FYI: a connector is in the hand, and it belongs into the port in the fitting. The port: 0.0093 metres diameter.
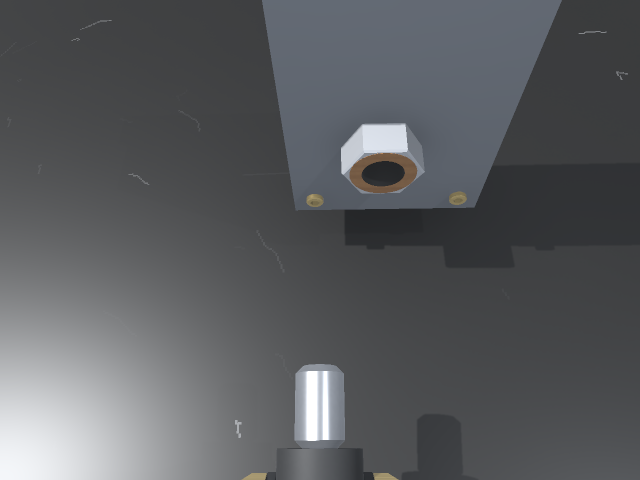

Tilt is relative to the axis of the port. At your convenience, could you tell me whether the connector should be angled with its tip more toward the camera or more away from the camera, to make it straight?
Away

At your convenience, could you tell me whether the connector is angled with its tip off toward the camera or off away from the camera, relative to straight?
Toward

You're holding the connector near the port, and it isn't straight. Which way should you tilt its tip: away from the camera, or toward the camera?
away

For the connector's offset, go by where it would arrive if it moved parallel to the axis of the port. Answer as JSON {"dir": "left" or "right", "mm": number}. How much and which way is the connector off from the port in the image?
{"dir": "left", "mm": 14}

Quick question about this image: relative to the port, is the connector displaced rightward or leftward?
It's displaced leftward.

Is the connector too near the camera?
No

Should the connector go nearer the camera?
Yes

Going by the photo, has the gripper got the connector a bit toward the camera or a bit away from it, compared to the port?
A bit away from the camera, 3 mm.
